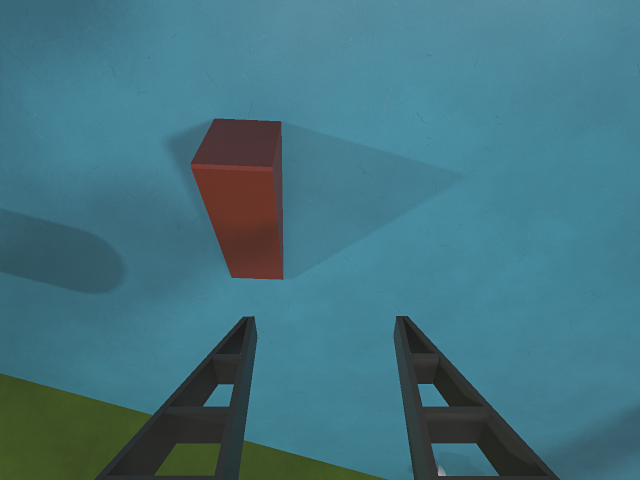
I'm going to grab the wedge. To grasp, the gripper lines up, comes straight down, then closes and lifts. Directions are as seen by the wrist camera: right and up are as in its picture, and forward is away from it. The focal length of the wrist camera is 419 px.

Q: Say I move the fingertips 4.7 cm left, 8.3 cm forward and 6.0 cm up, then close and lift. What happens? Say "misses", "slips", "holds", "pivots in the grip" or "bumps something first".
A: bumps something first

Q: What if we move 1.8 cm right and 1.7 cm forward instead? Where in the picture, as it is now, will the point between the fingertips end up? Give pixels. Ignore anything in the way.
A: (377, 316)

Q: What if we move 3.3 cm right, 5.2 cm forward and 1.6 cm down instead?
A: (399, 338)

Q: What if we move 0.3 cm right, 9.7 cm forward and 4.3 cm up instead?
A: (328, 208)

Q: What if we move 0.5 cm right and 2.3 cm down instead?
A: (340, 400)

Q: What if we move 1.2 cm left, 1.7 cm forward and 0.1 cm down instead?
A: (288, 318)

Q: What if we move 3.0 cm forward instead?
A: (324, 309)

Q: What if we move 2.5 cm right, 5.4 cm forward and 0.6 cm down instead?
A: (381, 313)

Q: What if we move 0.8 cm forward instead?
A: (323, 321)
